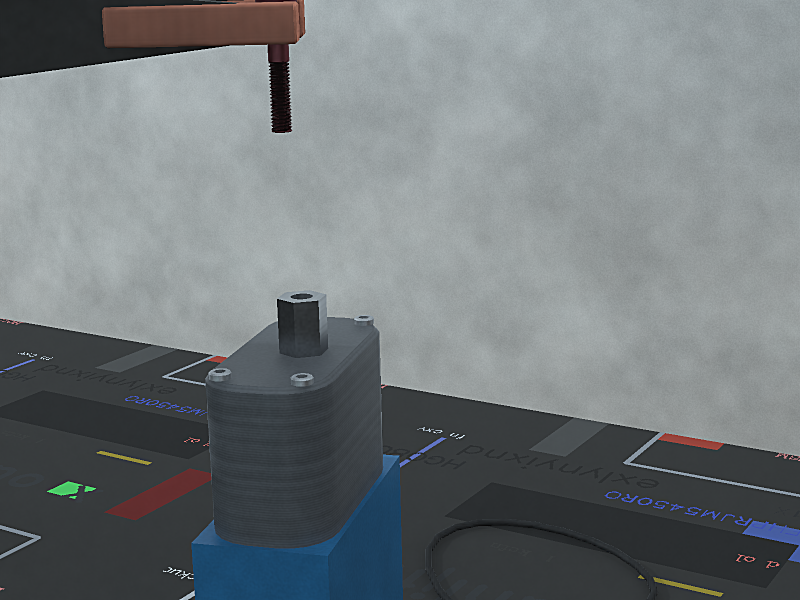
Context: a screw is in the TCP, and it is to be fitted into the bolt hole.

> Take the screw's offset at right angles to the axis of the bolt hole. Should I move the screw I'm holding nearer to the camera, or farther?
I should move it farther.

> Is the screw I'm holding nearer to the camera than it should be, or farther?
It's nearer than it should be.

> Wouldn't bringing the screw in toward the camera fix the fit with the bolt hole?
No

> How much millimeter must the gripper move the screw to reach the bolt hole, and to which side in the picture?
3.0 mm to the right

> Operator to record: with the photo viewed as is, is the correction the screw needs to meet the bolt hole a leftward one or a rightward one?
Rightward
